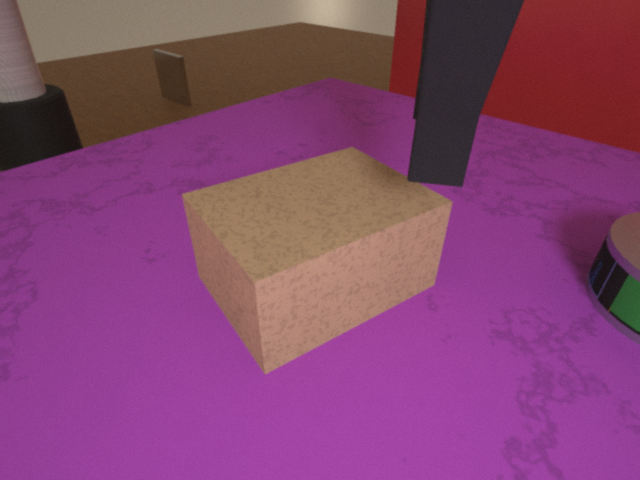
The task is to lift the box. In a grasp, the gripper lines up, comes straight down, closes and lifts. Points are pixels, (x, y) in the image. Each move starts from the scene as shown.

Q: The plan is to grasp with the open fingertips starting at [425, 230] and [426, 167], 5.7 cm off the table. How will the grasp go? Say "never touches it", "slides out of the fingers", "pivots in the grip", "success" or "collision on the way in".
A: never touches it

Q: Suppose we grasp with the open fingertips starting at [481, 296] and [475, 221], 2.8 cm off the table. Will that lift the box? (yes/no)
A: no

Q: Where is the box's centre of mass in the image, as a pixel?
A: [315, 242]
